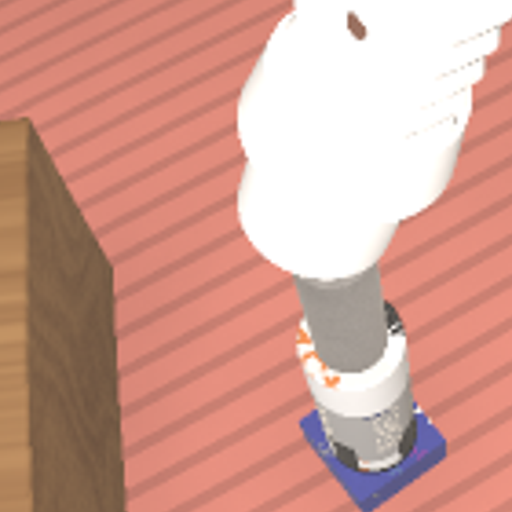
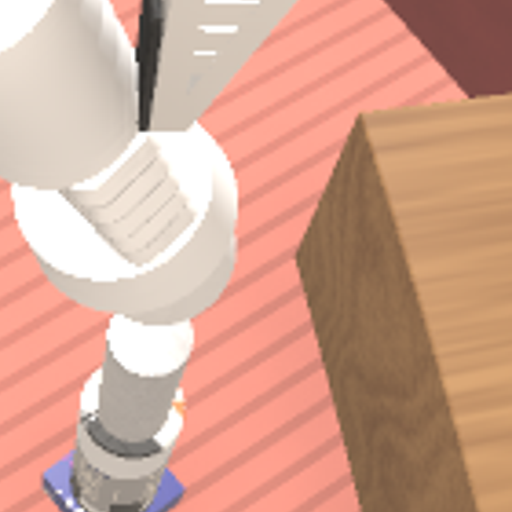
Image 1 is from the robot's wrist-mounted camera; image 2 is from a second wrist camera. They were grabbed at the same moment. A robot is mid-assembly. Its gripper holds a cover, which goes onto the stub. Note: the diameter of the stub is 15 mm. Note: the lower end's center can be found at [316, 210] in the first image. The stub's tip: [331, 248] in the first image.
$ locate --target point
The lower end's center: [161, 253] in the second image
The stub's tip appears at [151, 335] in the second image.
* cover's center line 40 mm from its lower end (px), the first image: [384, 40]
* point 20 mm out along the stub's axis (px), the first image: [318, 192]
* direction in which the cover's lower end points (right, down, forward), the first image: [-0.32, 0.60, 0.74]
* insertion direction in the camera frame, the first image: [-0.01, 0.54, 0.84]
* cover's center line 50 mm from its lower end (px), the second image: [76, 130]
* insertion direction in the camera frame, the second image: [-0.01, 0.40, 0.92]
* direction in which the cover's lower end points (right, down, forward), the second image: [0.30, 0.27, 0.91]
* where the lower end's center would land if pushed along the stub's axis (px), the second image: [148, 309]
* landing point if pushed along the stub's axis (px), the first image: [331, 275]

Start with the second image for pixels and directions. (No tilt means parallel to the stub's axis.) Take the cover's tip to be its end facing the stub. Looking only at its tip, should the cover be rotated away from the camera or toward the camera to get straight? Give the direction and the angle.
Toward the camera, 11°

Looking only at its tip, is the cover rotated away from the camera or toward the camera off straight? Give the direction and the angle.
Away from the camera, 11°

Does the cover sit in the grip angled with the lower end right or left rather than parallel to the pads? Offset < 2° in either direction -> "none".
right

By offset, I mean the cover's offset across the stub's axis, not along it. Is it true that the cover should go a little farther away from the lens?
No

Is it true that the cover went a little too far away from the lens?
Yes

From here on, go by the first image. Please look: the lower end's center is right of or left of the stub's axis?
left
